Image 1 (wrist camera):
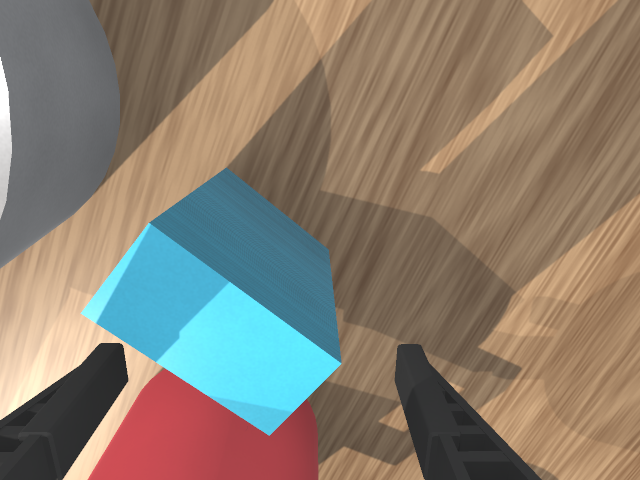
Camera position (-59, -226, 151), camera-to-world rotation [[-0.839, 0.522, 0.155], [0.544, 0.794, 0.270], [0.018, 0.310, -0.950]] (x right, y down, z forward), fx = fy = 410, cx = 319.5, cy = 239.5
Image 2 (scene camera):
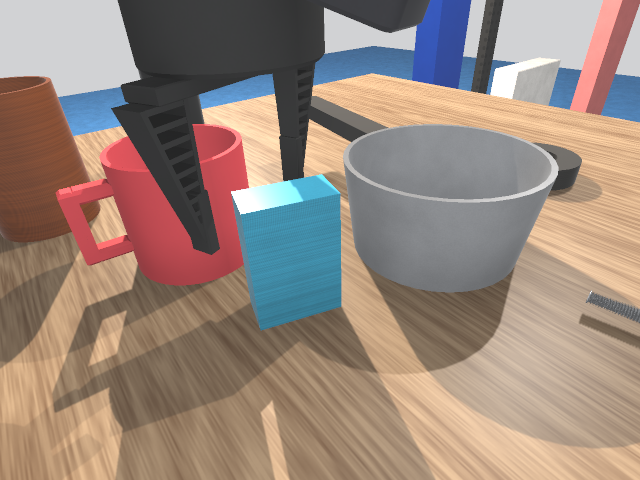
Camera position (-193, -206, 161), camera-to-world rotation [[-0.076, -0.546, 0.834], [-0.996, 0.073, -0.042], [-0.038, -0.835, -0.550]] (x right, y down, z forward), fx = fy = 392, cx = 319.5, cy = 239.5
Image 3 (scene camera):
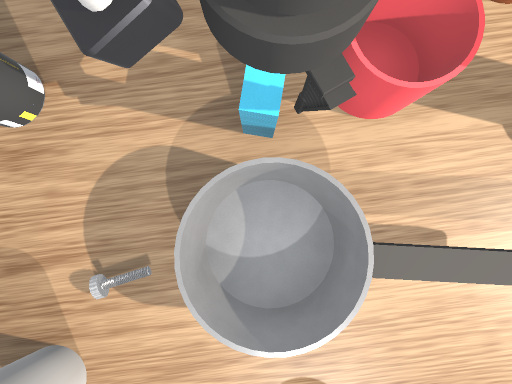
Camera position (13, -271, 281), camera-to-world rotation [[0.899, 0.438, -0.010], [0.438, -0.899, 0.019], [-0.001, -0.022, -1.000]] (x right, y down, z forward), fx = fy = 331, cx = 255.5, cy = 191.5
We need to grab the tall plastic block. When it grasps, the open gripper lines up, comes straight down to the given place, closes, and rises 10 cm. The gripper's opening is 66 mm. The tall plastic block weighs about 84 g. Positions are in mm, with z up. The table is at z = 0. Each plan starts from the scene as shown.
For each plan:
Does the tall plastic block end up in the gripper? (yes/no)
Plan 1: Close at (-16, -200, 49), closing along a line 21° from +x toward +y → yes
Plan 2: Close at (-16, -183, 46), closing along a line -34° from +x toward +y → no
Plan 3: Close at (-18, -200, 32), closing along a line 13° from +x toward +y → yes
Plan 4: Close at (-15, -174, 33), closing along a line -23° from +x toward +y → no
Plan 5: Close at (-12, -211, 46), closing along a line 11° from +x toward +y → yes
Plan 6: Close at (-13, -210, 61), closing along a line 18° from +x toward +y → yes
